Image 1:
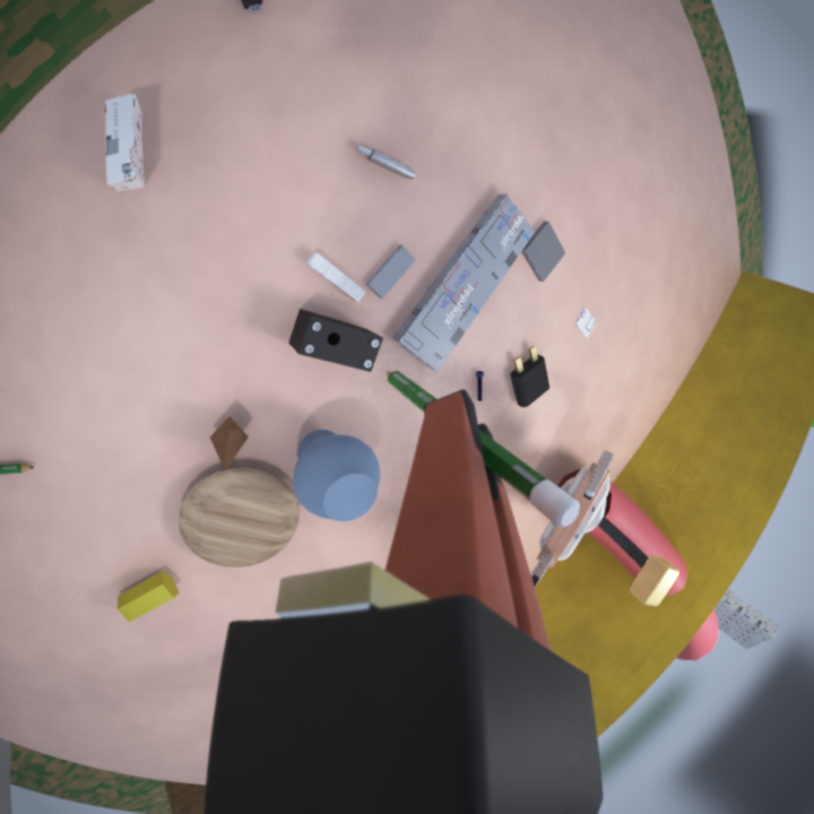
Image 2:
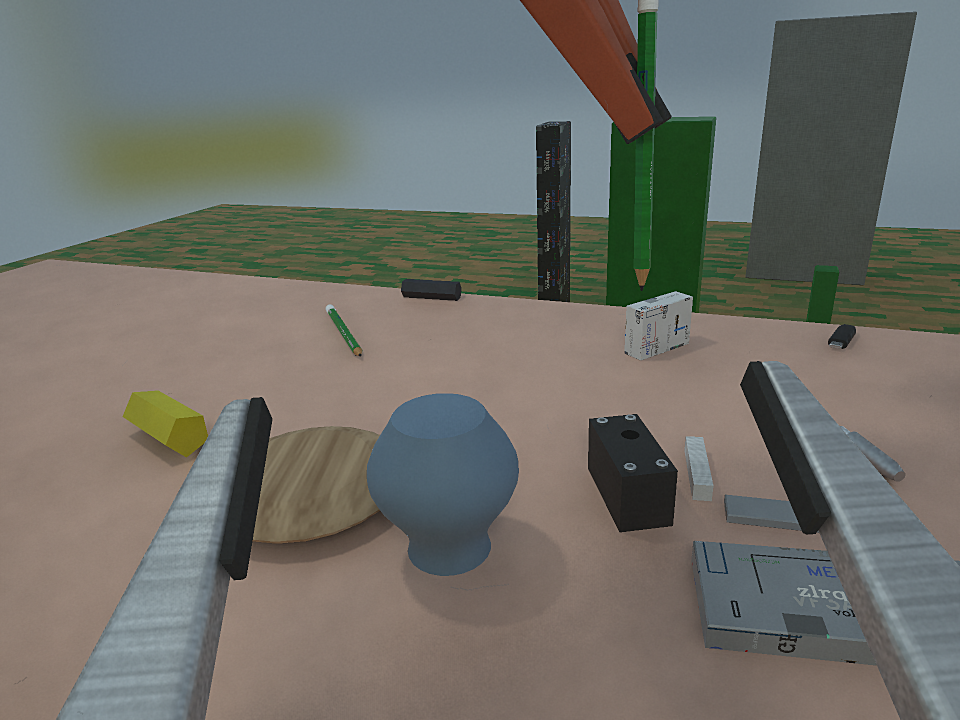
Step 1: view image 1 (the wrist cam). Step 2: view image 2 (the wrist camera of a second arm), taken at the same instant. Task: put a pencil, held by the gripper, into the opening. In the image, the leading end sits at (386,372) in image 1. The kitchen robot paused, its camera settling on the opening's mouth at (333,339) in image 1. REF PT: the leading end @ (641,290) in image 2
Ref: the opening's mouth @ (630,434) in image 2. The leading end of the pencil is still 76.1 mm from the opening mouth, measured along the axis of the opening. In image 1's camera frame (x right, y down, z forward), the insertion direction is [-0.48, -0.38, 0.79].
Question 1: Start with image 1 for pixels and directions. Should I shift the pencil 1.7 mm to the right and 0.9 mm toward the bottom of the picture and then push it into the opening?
No. That move goes the wrong way. Swing the pencil's tail end 5° to the right and 3° toward the bottom of the picture, pivoting on its leading end. Move the pencil 1.7 mm to the left and 0.9 mm toward the bottom of the picture. Then slide it straight in.
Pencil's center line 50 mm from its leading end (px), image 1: (432,407)
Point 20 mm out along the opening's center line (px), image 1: (344,346)
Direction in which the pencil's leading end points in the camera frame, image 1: [-0.40, -0.35, 0.85]
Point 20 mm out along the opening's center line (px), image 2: (632,399)
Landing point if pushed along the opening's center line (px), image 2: (633,435)
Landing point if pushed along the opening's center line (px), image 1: (336,337)
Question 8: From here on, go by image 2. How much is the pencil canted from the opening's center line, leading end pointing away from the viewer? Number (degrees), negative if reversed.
-6
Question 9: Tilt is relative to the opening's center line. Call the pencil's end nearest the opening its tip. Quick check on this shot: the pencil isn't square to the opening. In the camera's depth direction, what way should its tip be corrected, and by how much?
Away from the camera, 6°
